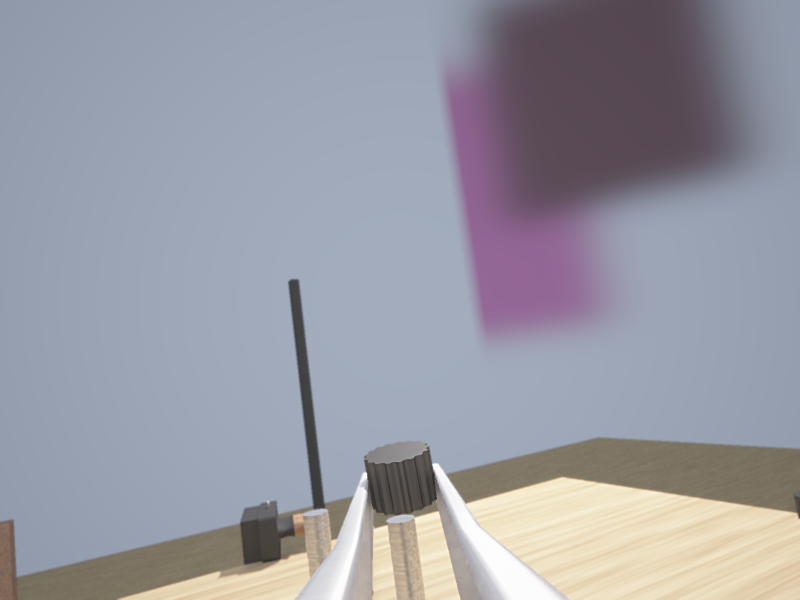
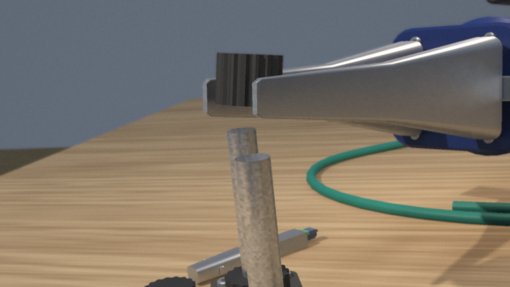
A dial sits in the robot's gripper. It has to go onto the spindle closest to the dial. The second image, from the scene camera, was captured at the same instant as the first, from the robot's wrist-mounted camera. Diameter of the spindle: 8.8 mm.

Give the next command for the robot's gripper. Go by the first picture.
Swing the dial's top 2.7° to the right and 9.1° further from the camera, pivoting on its bottom. Shift the dial 2 mm to the left and 6 mm further from the camera. Then push it straight on.
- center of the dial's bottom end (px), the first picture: (405, 500)
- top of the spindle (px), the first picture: (400, 518)
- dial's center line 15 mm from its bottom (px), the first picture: (396, 451)
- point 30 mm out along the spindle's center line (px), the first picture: (388, 421)
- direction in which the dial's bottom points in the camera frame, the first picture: [0.18, 0.98, 0.04]
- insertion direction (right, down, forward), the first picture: [0.13, 0.98, -0.12]
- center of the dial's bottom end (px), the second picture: (248, 104)
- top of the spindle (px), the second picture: (241, 130)
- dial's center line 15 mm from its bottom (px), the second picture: (250, 54)
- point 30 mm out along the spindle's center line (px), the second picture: (229, 27)
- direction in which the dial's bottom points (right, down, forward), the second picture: [-0.04, 0.99, 0.12]
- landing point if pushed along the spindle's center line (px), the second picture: (250, 125)
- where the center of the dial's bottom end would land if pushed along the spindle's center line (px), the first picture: (408, 523)
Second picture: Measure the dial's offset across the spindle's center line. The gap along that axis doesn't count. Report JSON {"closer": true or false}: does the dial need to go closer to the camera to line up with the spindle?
{"closer": true}
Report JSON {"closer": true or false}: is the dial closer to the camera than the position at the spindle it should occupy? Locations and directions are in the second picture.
{"closer": false}
